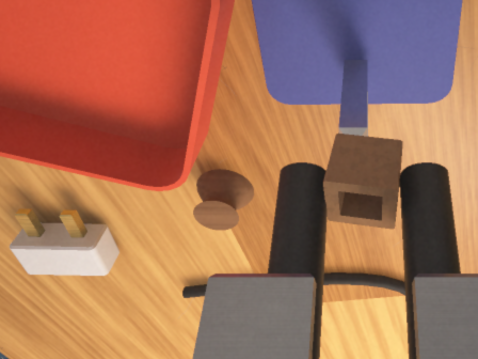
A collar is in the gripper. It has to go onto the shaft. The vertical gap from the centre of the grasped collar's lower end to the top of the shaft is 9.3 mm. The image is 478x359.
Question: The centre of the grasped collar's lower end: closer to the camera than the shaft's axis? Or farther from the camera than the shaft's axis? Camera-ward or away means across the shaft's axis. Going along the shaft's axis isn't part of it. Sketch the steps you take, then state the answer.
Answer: Leading end at [369, 157], shaft at [353, 142]
Gap along the axis ≈ 9.3 mm
Pushed straight on, it lands at [369, 136]
Its miss has a component of 6.5 px closer to the camera
Scale that way ≈ 2.43 px/mm
Offset = 6.5 / 2.43 = 2.7 mm
So: closer

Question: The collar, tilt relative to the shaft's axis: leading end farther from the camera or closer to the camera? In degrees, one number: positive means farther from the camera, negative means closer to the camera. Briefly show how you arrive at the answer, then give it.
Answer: Leading end at [369, 157]
10 mm back along its center line: [364, 185]
If it were straight, that would be at [369, 182]
The difference has a component of 3.5 px farther from the camera
At about 2.54 px/mm, that's 3.5 / 2.54 = 1.4 mm
Its rear end leans asin(1.4 / 10) = 8° that way, so its leading end points closer to the camera
So: -8

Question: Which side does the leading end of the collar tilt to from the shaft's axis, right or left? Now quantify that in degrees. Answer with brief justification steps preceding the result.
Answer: Leading end at [369, 157]
10 mm back along its center line: [364, 185]
If it were straight, that would be at [369, 182]
The difference has a component of 5.1 px left
At about 3.65 px/mm, that's 5.1 / 3.65 = 1.4 mm
Its rear end leans asin(1.4 / 10) = 8° that way, so its leading end points right
So: right, 8°

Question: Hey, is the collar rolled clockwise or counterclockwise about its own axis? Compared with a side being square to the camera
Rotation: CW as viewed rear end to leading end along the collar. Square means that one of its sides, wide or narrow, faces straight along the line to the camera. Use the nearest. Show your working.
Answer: Across its leading end, its midline runs from [337, 153] to [401, 161]
Square to the camera, that would run from [337, 151] to [401, 163]
So it's rolled about 6° counterclockwise
So: counterclockwise

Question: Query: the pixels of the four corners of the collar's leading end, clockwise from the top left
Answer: [335, 132], [403, 139], [400, 180], [338, 173]
